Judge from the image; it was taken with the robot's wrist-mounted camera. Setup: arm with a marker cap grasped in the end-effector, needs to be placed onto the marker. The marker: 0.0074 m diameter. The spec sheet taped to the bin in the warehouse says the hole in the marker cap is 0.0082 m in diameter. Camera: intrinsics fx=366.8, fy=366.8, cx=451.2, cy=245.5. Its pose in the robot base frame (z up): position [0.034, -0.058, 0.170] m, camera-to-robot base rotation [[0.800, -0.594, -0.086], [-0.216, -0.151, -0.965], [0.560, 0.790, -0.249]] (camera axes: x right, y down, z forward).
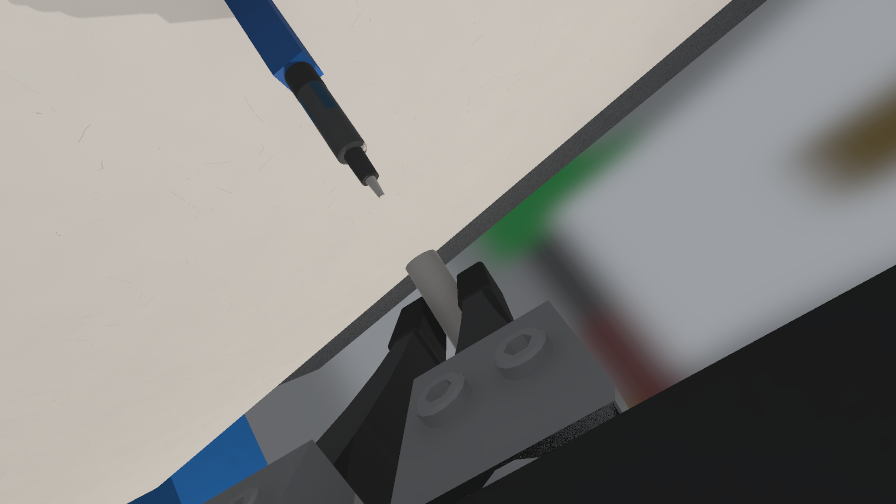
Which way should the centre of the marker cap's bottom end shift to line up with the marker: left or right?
Right
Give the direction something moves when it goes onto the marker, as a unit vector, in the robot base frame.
[0.00, 0.00, -1.00]
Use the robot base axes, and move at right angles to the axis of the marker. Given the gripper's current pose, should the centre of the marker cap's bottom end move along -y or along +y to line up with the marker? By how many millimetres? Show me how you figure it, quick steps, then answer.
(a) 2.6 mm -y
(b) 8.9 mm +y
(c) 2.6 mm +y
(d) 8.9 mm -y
Move right ≈ 1.2 mm, along [0.98, -0.18, 0.00]
Move to the far side ≈ -2.9 mm, along [-0.18, -0.98, 0.00]
y: 1.2 × -0.18 + -2.9 × -0.98 = 2.6 mm
So: c
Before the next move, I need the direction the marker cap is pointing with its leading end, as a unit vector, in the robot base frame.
[0.02, 0.00, -1.00]
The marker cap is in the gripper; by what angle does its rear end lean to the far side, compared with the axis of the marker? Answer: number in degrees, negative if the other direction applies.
0
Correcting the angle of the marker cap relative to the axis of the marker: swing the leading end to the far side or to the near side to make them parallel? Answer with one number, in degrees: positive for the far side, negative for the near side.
0
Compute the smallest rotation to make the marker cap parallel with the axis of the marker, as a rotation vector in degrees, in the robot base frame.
[0, 1, 0]
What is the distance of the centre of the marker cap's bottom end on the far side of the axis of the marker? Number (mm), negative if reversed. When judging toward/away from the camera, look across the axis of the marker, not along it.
+2.9
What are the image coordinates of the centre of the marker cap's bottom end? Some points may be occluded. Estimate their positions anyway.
[420, 259]
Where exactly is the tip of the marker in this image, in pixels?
[382, 196]
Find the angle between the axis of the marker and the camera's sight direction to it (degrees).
63°
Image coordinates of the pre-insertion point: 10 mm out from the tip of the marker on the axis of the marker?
[397, 219]
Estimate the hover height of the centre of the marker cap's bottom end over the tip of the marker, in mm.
25.1 mm
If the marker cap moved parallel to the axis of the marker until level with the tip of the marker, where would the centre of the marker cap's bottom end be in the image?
[381, 201]
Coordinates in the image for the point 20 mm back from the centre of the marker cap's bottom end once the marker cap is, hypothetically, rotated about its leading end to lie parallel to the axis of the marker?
[454, 309]
